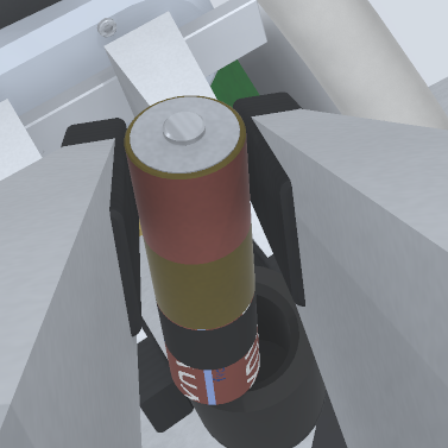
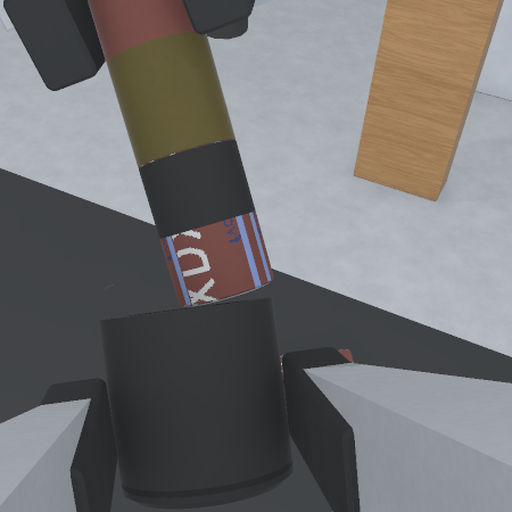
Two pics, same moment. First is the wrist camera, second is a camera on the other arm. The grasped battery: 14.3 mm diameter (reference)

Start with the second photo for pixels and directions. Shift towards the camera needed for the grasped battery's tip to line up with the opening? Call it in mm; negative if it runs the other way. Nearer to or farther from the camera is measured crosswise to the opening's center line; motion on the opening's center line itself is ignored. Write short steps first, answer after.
The second photo: tip at (227, 293), opening at (185, 308)
The first photo: tip at (214, 362), opening at (242, 333)
Let g be the gap along the axis, d the offset away from the second photo's camera, and s the offset to the right in the second photo
s ≈ 6.2 mm
In the second photo it looks 1.4 mm out along the axis: 1.0 g + 0.01 d = 1.4
In the first photo it looks -2.8 mm out along the axis: 0.4 g - 0.89 d - 0.2 s = -2.8
Solving: g = 1.4 mm, d = 2.4 mm
=> 2.4
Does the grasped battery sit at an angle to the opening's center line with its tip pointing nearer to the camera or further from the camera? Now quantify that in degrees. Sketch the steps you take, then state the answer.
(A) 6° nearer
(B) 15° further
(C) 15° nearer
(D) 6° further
If it were straight, the grasped battery would be seen about 90° from end-on
It's seen about 84° from end-on
Its back end leans 90 - 84 = 6° nearer to the camera, so its tip points further from the camera
=> D
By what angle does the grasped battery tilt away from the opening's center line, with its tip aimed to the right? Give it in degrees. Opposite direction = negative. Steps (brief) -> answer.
Tip at (227, 293)
30 mm back along its center line: (167, 86)
If it were straight, that would be at (200, 84)
The difference has a component of 33.5 px to the left
At about 7.11 px/mm, that's 33.5 / 7.11 = 4.7 mm
Its back end leans asin(4.7 / 30) = 9° that way, so its tip points to the right
=> 9
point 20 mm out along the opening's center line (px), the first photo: (223, 278)
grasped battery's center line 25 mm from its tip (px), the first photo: (202, 265)
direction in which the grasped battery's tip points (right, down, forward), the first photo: [0.08, 0.77, 0.63]
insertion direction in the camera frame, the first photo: [0.17, 0.65, 0.74]
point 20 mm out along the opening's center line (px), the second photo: (167, 167)
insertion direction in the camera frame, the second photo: [0.13, 0.99, 0.06]
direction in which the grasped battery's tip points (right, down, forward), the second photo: [0.28, 0.95, 0.17]
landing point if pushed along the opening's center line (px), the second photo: (228, 302)
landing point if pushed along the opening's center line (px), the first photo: (216, 366)
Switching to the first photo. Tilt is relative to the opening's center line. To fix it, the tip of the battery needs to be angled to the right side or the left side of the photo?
It needs to be angled to the right side.
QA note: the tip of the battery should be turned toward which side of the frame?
Right
